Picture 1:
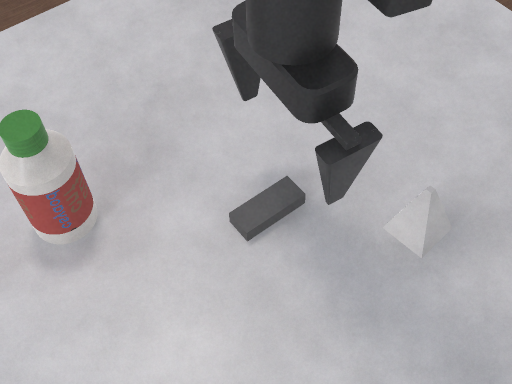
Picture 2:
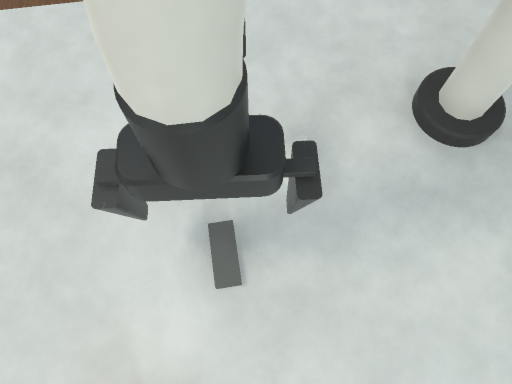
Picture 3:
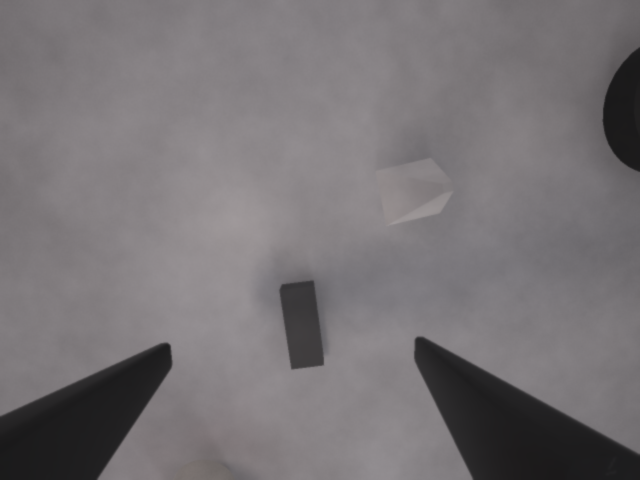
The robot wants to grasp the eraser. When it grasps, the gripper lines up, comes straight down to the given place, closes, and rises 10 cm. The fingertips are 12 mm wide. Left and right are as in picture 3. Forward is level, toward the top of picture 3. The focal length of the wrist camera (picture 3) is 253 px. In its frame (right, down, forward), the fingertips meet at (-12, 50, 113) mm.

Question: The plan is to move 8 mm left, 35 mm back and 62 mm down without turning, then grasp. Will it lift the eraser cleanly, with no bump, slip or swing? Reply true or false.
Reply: true

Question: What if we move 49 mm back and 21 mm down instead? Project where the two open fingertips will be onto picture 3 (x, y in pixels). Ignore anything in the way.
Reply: (200, 414) and (394, 408)

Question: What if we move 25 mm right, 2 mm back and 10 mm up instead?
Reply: (220, 372) and (482, 365)

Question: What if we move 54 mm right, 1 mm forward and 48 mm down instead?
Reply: (299, 308) and (467, 304)

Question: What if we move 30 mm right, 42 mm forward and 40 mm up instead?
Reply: (191, 292) and (588, 284)

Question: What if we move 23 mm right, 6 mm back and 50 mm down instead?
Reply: (252, 316) and (418, 313)

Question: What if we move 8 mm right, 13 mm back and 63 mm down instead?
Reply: (234, 317) and (388, 314)

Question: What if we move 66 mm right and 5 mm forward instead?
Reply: (321, 341) and (559, 335)
